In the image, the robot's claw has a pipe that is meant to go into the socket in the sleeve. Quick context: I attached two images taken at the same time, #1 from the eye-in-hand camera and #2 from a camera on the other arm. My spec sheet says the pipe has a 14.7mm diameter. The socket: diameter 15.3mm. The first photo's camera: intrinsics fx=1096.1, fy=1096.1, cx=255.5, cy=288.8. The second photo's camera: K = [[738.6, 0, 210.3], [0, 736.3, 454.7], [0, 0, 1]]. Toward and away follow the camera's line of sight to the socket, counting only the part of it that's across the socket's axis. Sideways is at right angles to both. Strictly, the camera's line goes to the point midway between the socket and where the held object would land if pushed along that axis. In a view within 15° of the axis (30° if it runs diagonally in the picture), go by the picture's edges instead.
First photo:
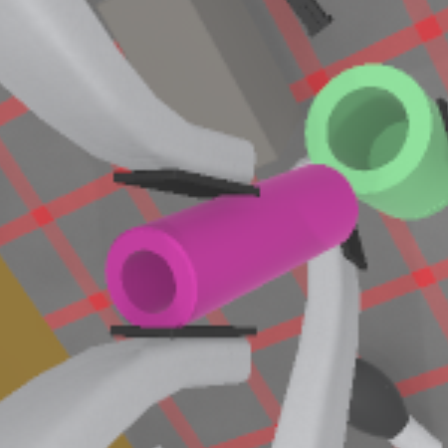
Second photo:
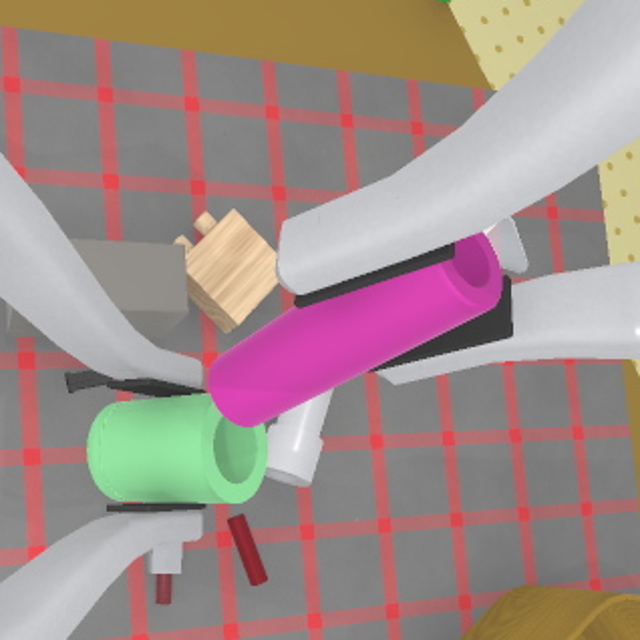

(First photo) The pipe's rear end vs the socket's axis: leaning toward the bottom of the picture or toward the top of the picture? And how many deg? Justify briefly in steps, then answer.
Tip at (318, 206)
50 mm back along its center line: (149, 281)
If it were straight, that would be at (189, 146)
The difference has a component of 138.5 px toward the bottom of the picture
At about 7.67 px/mm, that's 138.5 / 7.67 = 18.1 mm
Its rear end leans asin(18.1 / 50) = 21° that way, so its tip points toward the top of the picture
Final answer: 21° down

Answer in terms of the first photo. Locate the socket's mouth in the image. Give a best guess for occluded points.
(366, 128)

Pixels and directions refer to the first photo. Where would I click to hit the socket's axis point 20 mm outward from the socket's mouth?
(331, 101)

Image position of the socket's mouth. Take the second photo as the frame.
(236, 447)

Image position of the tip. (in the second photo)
(241, 389)

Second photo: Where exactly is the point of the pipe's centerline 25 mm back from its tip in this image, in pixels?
(335, 334)

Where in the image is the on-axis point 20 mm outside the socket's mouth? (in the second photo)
(321, 443)

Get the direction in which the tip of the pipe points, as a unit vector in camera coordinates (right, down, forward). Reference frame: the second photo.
[-0.56, 0.28, 0.78]

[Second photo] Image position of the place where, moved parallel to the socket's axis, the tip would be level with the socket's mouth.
(196, 393)

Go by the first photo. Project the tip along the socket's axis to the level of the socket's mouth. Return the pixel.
(338, 215)
